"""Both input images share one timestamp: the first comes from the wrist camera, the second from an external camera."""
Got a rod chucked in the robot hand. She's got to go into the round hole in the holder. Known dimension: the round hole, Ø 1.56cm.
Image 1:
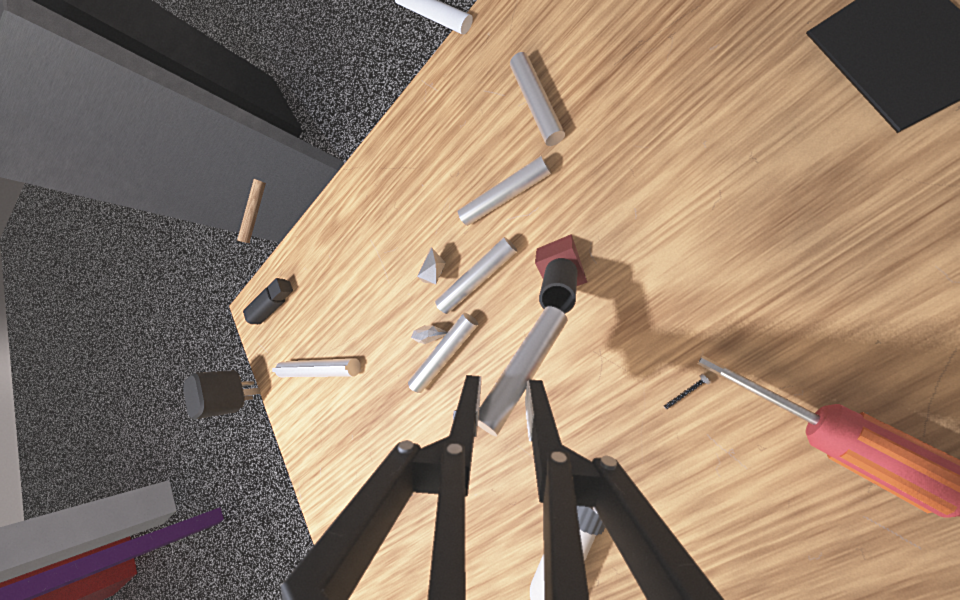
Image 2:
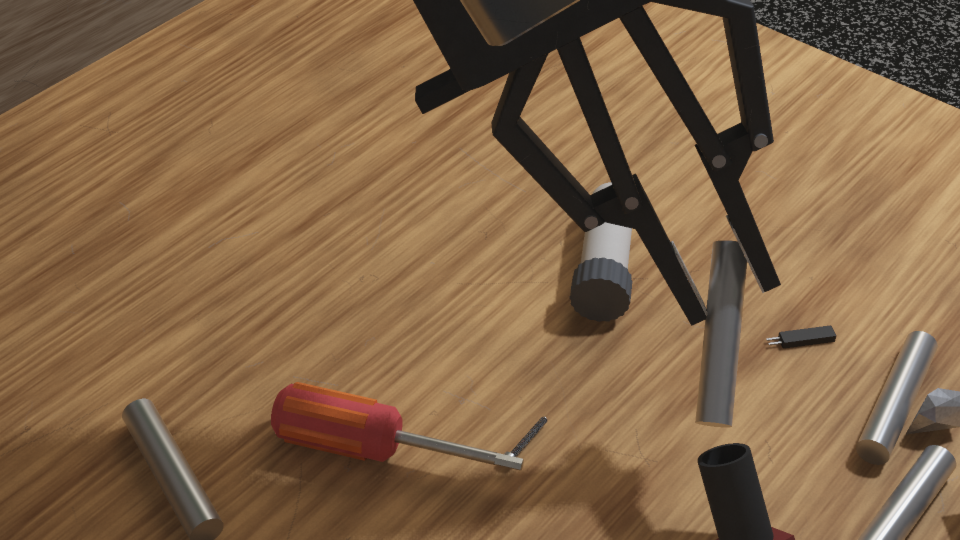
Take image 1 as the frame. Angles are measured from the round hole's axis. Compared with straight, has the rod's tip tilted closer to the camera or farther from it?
Closer to the camera.

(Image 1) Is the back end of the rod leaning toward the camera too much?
No

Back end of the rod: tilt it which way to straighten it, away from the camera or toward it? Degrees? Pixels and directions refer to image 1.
Toward the camera, 28°

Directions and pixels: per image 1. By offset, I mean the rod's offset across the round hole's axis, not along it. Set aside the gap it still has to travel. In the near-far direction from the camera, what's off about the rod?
It's too far from the camera.

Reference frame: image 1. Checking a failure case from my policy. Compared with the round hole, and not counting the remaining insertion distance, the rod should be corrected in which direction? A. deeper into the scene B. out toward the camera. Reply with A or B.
B

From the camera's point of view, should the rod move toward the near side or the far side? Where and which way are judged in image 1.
Toward the near side.

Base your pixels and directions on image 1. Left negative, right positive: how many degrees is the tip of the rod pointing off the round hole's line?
21°

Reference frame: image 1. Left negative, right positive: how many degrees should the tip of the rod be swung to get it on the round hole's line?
-21°

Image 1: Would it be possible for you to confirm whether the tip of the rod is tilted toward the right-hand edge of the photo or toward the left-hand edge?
It is tilted toward the right-hand edge.

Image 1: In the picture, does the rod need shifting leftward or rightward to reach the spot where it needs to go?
It needs shifting leftward.

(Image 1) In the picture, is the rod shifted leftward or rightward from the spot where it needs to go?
It's shifted rightward.
